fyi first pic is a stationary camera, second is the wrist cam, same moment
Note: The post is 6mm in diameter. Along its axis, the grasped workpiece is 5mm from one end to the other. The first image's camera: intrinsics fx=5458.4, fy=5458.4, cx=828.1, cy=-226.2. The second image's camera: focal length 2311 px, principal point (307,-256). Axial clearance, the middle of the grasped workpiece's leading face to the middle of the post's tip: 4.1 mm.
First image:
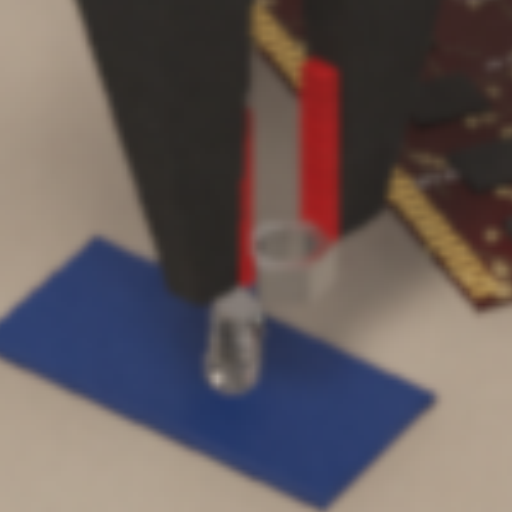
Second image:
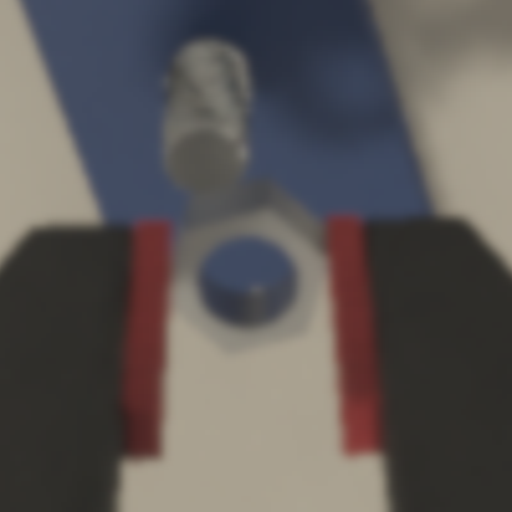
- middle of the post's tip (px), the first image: (240,302)
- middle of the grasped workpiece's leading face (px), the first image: (286,283)
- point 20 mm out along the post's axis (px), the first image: (254,163)
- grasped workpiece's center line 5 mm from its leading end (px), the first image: (286,245)
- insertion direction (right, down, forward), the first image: [-0.14, 0.83, 0.54]
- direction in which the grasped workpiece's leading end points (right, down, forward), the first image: [-0.04, 0.89, 0.45]
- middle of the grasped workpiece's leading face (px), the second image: (247,246)
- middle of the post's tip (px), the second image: (205,161)
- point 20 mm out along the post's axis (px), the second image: (199,346)
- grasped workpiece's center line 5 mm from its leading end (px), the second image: (248,282)
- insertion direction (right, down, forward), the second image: [-0.02, -0.40, 0.91]
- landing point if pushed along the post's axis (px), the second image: (247,210)
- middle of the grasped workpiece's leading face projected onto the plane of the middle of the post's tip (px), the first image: (283,311)
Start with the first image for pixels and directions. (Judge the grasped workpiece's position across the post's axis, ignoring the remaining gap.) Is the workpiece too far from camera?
No
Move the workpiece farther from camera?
Yes
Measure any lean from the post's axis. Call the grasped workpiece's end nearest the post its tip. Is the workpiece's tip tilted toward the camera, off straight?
Yes.
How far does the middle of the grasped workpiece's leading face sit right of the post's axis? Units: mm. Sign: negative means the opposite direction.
5.0
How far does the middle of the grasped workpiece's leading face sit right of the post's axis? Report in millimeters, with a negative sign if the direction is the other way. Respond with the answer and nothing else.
5.0
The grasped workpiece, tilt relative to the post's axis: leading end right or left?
right
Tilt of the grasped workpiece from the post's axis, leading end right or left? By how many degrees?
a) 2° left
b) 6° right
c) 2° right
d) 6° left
b
